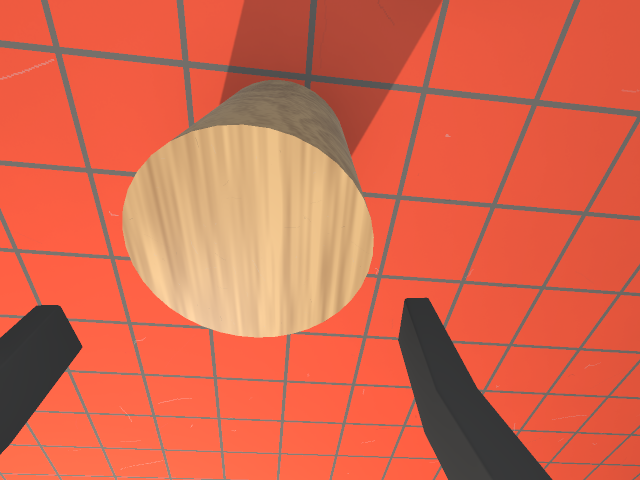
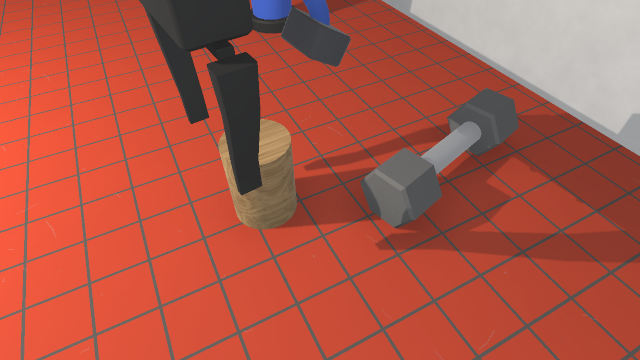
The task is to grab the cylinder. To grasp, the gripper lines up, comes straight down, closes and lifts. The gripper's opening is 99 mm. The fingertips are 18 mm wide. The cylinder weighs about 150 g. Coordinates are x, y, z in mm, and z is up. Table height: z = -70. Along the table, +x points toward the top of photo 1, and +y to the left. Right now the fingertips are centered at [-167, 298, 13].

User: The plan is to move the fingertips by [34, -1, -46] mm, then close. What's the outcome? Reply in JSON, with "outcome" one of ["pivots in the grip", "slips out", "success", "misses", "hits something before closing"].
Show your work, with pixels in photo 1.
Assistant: Open fingertips: [118, 167] and [387, 163]
Their height above the table: 36 mm
Way in: clear.
The fingers overlap it by 49 mm from their tips.
Width at the pads: 61 mm
Once gripped, the pads press on it head-on.
Weight: about 150 g
Center of mass: [269, 187], 6 mm horizontally from the middle of where it's gripped
The pads can hold that.
Answer: {"outcome": "success"}

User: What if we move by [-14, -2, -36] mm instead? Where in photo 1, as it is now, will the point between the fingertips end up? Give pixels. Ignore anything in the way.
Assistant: [262, 285]

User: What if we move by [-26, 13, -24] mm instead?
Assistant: [224, 327]
